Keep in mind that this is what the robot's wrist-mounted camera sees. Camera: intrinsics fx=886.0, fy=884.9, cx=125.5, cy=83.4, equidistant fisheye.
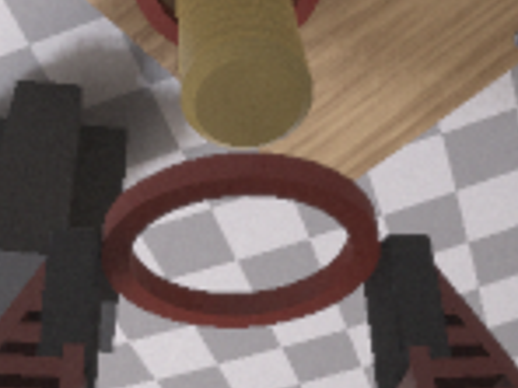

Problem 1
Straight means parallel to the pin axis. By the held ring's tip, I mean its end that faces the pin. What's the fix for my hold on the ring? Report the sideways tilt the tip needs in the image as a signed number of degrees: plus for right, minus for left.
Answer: -2°
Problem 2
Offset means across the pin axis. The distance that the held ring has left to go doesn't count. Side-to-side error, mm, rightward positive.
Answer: -3.3 mm
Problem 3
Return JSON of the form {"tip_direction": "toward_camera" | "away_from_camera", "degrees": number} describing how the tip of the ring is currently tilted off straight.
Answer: {"tip_direction": "toward_camera", "degrees": 12}
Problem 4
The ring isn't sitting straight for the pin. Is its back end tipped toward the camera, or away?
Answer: Away
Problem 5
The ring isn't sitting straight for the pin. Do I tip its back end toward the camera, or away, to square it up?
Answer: Toward
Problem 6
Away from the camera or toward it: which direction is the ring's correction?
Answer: Toward the camera.
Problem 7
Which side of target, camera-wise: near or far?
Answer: Far.
